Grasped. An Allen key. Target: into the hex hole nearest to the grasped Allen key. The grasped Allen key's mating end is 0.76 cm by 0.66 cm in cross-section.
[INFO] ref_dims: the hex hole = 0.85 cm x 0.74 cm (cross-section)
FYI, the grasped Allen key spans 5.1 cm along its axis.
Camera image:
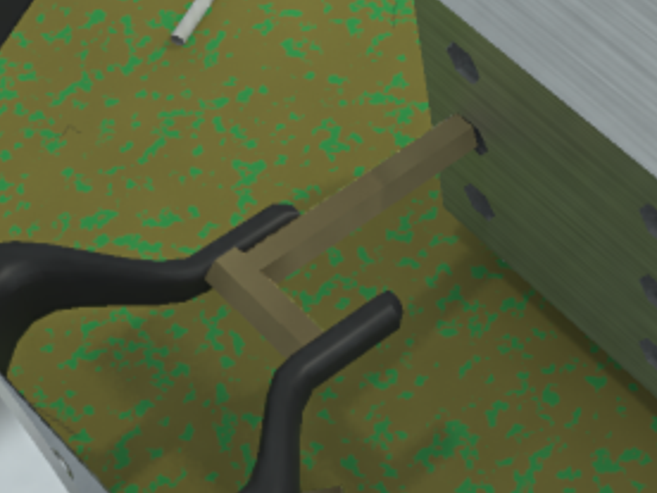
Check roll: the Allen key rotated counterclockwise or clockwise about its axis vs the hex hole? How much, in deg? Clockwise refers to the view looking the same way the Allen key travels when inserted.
8 degrees clockwise
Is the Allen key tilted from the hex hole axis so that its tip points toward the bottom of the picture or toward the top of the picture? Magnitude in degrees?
1 degree down
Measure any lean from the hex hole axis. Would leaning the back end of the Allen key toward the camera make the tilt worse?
Yes
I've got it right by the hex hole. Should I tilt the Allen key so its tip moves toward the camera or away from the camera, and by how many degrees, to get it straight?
Tip toward the camera, 10°
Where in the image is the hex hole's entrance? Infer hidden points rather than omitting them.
(471, 135)
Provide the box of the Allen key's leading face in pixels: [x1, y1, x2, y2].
[451, 115, 476, 146]
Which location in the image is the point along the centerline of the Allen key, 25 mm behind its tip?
(352, 206)
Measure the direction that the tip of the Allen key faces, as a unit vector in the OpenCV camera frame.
[0.63, -0.48, 0.61]
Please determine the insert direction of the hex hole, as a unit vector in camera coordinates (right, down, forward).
[0.70, -0.54, 0.47]
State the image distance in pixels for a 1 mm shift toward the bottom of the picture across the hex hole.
5.9
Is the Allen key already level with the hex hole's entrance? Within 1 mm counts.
Yes
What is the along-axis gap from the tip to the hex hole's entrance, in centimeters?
0.06
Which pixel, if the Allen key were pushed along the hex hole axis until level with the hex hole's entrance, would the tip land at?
(466, 128)
